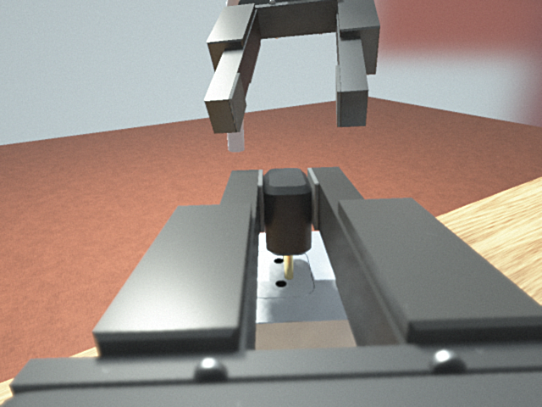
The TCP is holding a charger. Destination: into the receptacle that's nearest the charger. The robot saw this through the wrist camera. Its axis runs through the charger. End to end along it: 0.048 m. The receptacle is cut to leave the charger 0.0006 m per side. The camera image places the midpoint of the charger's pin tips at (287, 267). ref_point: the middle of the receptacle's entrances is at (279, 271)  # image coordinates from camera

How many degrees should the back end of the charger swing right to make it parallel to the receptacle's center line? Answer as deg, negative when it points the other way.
0.8
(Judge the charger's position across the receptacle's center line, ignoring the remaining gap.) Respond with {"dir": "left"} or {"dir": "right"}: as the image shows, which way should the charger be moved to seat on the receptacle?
{"dir": "left"}
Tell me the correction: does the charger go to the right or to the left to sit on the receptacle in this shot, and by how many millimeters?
To the left, 4.0 millimeters
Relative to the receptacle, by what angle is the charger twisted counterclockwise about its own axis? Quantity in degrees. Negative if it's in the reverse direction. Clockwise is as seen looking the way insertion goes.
-1.2
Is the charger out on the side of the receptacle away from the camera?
Yes
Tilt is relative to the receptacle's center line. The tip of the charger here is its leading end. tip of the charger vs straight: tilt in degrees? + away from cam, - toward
-5.9°
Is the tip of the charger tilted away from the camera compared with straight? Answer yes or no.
no
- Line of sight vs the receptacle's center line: 53.5°
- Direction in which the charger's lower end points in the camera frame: [0.03, 0.94, 0.34]
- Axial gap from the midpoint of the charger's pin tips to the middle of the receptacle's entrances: 0.13 cm
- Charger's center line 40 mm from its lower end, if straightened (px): (287, 195)
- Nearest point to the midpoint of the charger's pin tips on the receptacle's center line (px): (279, 269)
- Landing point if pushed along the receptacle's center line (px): (287, 270)
